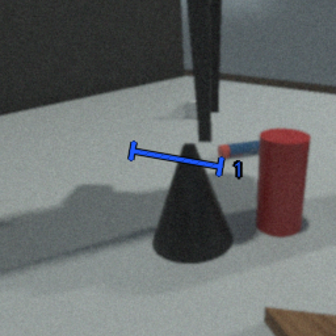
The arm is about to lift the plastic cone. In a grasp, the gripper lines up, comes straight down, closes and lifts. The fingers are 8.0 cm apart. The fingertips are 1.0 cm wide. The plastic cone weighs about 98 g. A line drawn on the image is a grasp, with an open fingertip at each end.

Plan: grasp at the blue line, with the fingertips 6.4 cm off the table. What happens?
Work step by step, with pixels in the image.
Open fingertips: (132, 150) and (220, 166)
Way in: clear.
The fingers overlap it by 1.2 cm from their tips.
They only catch its edge, so the first finger pushes it aside.
Answer: A finger catches its edge, and pushes it aside.
